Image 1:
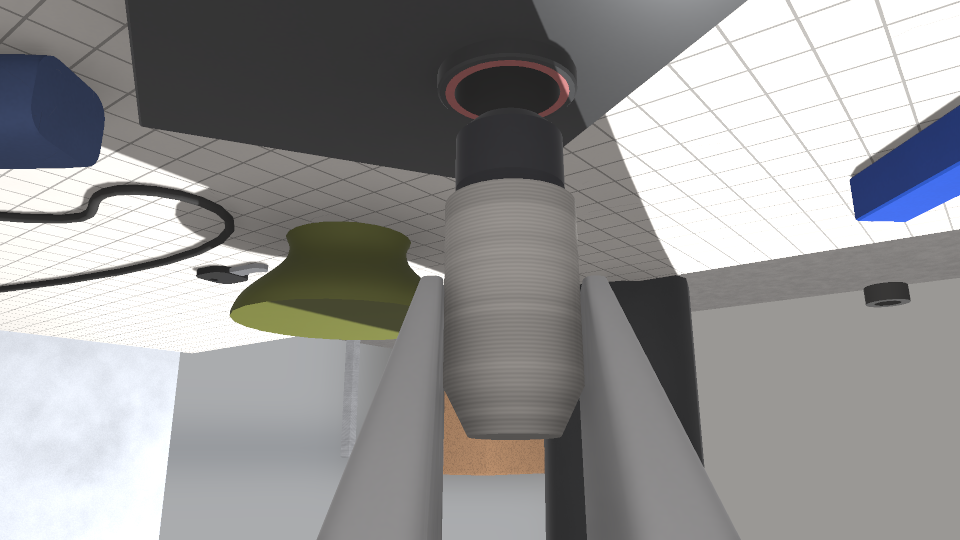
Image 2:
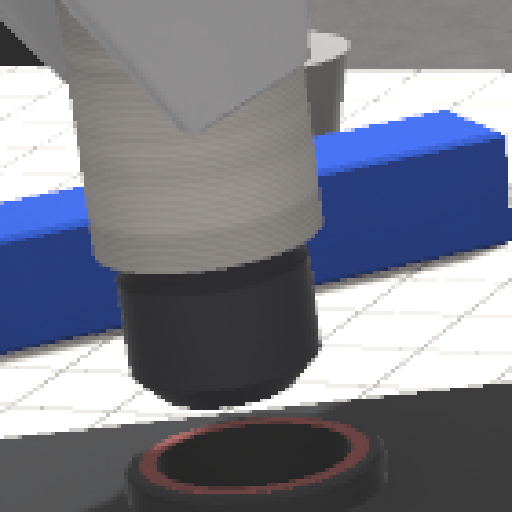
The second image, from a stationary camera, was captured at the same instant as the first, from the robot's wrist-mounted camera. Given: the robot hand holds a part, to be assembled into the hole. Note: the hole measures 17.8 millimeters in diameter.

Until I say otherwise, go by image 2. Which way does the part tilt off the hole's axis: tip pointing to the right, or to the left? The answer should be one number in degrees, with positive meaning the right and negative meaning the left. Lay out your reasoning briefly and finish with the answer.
Tip at (229, 385)
20 mm back along its center line: (199, 171)
If it were straight, that would be at (208, 169)
The difference has a component of 9.7 px to the left
At about 11.44 px/mm, that's 9.7 / 11.44 = 0.8 mm
Its rear end leans asin(0.8 / 20) = 2° that way, so its tip points to the right
Answer: 2
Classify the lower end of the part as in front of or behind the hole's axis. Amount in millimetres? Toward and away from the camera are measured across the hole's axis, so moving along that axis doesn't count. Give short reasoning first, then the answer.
Image 2: tip at (229, 385), hole at (253, 455)
Image 1: tip at (508, 127), hole at (507, 94)
Let g be the gap along the axis, d the offset away from image 2's camera, and s the offset to the right in image 2
s ≈ -1.6 mm
In image 2 it looks 6.4 mm out along the axis: 0.95 g + 0.32 d = 6.4
In image 1 it looks 0.2 mm across the axis (right is positive): 0.89 d - 0.46 s = 0.2
Solving: g = 6.9 mm, d = -0.6 mm
Answer: in front, 0.6 mm
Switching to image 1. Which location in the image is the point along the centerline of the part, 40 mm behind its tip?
(513, 371)
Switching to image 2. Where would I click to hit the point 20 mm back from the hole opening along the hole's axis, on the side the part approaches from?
(234, 241)
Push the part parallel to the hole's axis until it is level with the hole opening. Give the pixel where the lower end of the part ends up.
(235, 459)
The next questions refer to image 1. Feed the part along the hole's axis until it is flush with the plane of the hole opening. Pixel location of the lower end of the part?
(508, 89)
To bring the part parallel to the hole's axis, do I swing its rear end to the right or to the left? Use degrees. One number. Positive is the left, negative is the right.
0
